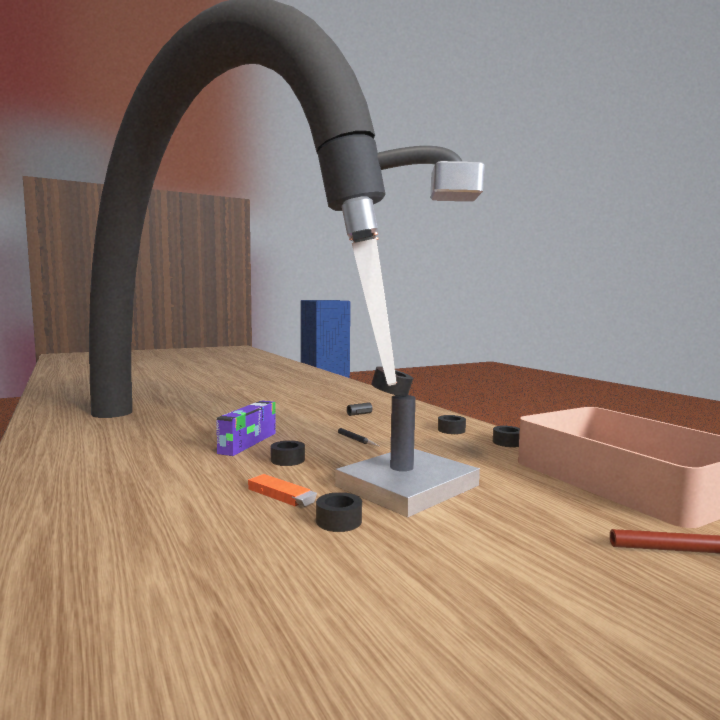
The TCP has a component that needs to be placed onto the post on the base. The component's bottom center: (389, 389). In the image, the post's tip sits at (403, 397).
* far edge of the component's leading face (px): (389, 385)
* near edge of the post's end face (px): (403, 399)
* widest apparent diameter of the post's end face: 24 px
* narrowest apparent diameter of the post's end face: 5 px
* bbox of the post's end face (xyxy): [391, 394, 415, 399]
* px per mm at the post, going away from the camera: 0.2
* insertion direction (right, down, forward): [-0.01, 0.99, 0.13]
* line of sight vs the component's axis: 79°
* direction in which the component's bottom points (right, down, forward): [-0.28, 0.95, 0.16]
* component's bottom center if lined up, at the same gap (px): (403, 391)
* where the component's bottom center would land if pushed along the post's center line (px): (389, 395)
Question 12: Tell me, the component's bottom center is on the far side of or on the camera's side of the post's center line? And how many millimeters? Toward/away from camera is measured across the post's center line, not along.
Unclear from this view: somewhere between 1.0 mm to the far side and 18.0 mm to the far side. I'd look again from closer, or from another side.
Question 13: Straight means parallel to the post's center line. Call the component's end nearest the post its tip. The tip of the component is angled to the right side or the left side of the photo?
It is angled to the left side.
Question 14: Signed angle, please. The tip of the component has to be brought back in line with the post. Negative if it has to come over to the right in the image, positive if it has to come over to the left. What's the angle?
-15°
